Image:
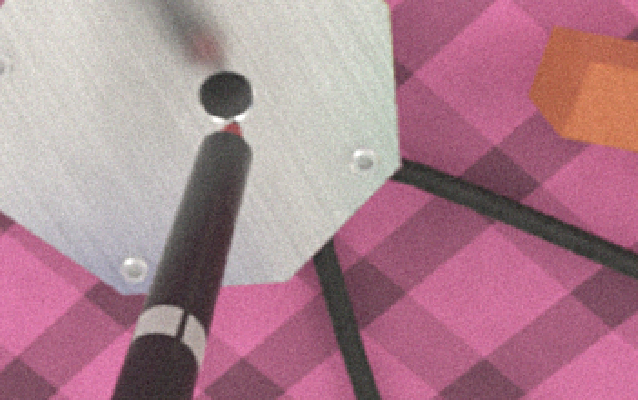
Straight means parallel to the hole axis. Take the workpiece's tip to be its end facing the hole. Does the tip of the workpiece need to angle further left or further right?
Further left

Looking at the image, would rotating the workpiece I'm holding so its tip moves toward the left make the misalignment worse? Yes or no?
No

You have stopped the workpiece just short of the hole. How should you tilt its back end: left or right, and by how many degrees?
Right, 12°

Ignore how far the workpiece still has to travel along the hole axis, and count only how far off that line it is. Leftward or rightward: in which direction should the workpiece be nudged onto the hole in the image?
Leftward
